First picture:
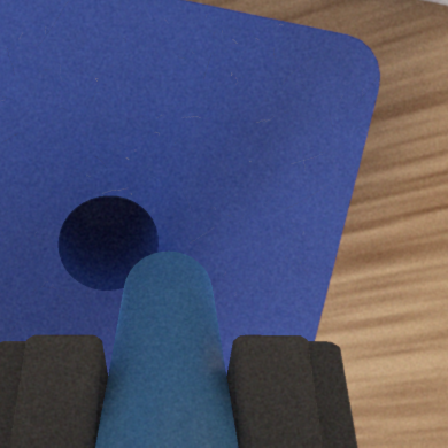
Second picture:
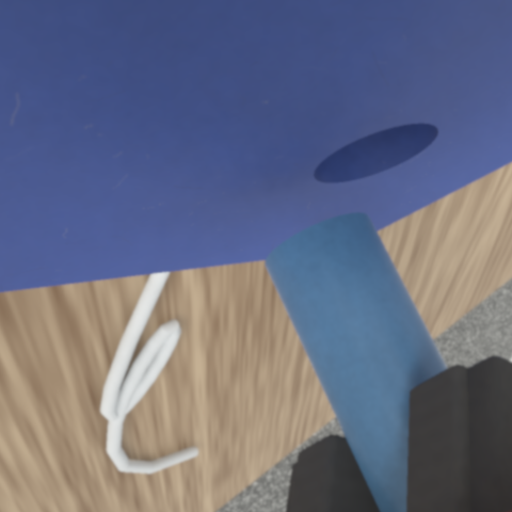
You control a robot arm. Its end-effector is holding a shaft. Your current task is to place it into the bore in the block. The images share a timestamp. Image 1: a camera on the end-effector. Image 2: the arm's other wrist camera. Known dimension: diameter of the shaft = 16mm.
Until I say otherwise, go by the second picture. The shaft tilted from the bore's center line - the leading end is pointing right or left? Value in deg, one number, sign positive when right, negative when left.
-5.8
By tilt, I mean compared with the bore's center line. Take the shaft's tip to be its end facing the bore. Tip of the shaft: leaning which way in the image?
Left
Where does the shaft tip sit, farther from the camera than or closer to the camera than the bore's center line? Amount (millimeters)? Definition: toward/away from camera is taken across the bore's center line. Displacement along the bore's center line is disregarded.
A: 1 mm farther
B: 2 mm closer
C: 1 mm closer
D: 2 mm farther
D
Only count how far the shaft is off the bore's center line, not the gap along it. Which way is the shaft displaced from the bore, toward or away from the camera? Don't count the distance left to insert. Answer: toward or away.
away
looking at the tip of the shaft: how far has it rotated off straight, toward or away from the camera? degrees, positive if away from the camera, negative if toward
+4.9°
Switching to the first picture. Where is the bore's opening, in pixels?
[108, 243]
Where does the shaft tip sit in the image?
[168, 293]
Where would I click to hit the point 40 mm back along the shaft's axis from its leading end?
[167, 428]
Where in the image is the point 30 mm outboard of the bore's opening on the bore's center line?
[117, 313]
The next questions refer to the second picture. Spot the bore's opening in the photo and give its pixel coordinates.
[377, 155]
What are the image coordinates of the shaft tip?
[318, 241]
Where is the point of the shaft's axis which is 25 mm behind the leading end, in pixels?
[398, 403]
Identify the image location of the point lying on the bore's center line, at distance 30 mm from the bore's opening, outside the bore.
[455, 353]
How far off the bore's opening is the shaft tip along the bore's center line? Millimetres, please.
8 mm
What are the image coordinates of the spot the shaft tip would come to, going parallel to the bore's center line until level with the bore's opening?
[298, 187]
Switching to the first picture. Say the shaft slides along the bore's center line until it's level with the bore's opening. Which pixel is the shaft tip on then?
[162, 275]
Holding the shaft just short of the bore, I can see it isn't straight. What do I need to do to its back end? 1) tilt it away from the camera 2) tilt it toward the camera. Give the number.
1
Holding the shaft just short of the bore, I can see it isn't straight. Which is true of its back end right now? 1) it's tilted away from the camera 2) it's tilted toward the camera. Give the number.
2
